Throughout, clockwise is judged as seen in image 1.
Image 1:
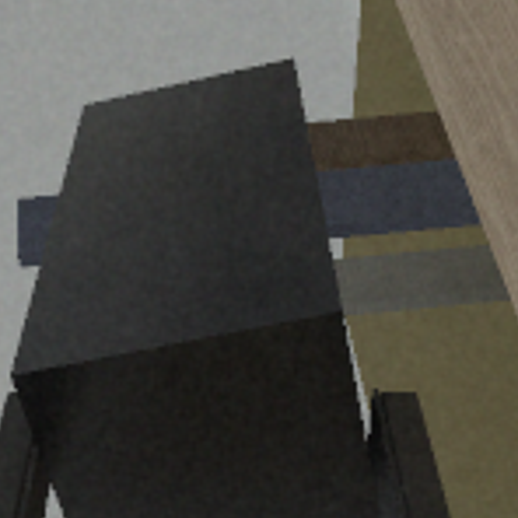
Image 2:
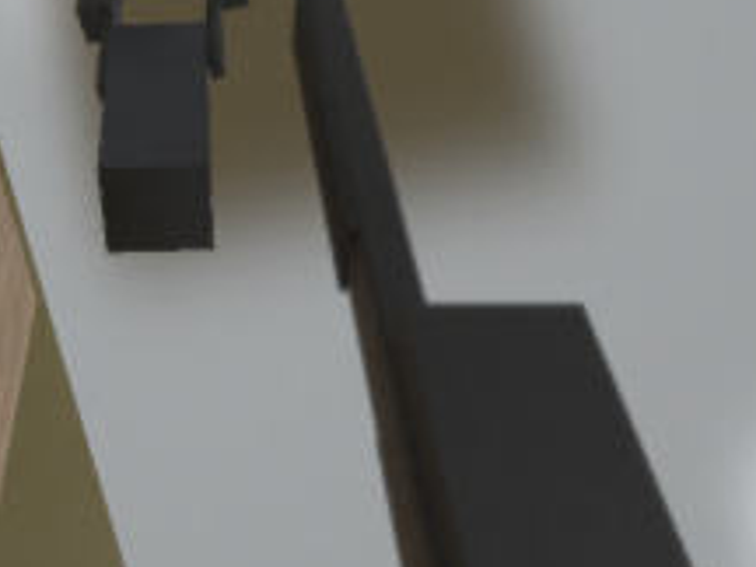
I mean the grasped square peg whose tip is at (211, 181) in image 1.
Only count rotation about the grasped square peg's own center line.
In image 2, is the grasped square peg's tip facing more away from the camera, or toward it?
toward
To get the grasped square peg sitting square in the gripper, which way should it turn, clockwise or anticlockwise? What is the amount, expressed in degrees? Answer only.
clockwise, 13°
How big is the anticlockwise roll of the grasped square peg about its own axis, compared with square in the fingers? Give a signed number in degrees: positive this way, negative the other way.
13
